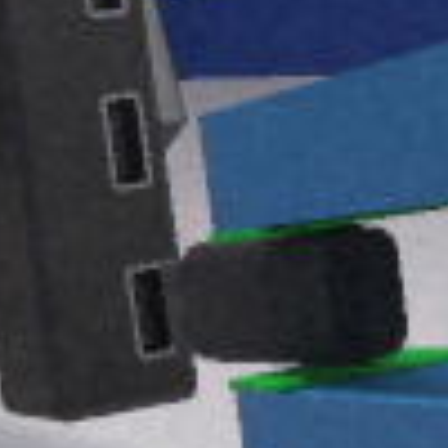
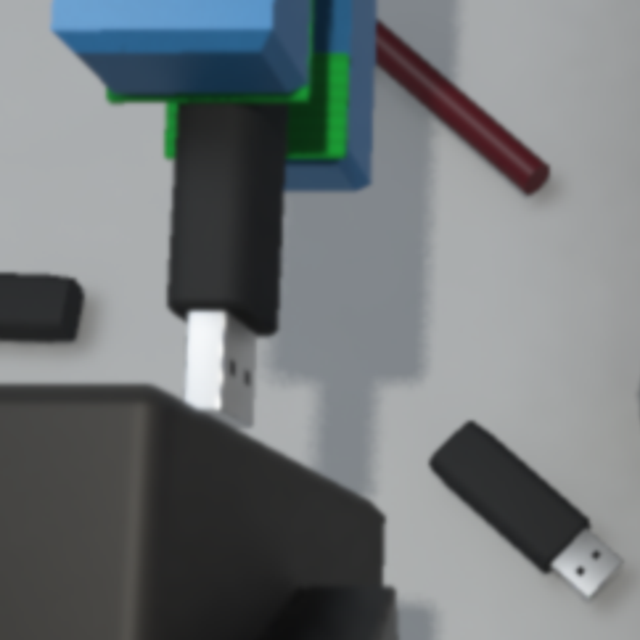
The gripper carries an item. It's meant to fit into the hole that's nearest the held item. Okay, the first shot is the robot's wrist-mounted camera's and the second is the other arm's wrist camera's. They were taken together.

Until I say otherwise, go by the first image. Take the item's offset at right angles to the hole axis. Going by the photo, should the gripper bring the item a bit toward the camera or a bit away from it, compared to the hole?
A bit toward the camera, 0.8 mm.
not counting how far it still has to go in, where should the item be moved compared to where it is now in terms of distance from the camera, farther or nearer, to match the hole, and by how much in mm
nearer, 0.8 mm
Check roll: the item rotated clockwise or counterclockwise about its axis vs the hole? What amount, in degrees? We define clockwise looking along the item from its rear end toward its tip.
Clockwise, 0.4°
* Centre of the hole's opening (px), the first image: (151, 311)
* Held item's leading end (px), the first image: (180, 301)
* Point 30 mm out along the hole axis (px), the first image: (245, 308)
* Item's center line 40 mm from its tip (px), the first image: (321, 296)
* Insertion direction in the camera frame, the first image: [-0.27, -0.05, 0.96]
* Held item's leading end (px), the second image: (219, 419)
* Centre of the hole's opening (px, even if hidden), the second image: (226, 489)
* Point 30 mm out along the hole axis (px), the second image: (238, 248)
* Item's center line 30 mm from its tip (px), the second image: (231, 180)
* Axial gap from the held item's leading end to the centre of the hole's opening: 8.3 mm
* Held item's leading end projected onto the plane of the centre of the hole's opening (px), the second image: (216, 488)
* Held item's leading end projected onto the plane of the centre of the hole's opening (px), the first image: (156, 302)
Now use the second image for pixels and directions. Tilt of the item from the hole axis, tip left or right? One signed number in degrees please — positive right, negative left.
0.0
